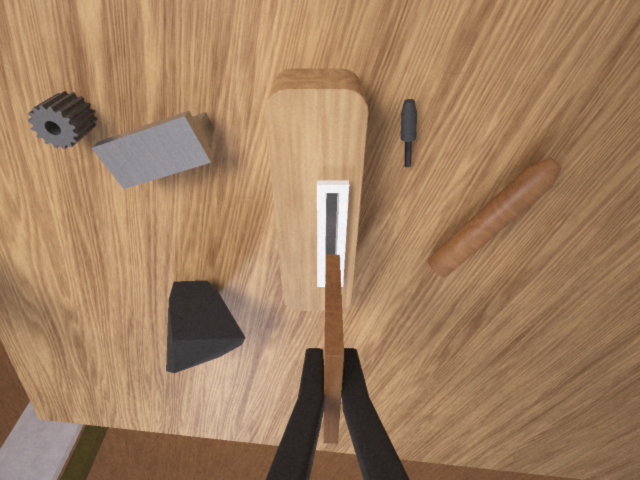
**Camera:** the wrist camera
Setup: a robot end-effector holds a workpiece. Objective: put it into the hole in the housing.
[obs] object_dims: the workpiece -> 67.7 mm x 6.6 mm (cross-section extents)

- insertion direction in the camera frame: [0.00, -0.64, 0.77]
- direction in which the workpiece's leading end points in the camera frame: [0.02, -0.62, 0.79]
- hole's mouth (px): [331, 242]
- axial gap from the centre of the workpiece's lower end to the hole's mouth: 40 mm
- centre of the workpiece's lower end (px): [331, 304]
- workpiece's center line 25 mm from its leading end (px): [331, 345]

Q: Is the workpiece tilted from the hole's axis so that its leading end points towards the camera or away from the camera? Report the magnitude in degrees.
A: 2° away
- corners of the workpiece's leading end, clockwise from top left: [325, 254], [340, 254], [336, 344], [324, 344]

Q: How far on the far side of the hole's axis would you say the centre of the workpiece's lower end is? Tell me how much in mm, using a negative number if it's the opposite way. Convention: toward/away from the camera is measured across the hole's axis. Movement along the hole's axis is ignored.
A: +7

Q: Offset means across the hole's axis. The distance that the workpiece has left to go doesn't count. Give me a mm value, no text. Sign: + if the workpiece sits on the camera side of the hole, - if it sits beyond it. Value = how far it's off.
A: -7
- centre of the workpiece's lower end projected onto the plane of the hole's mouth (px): [329, 251]
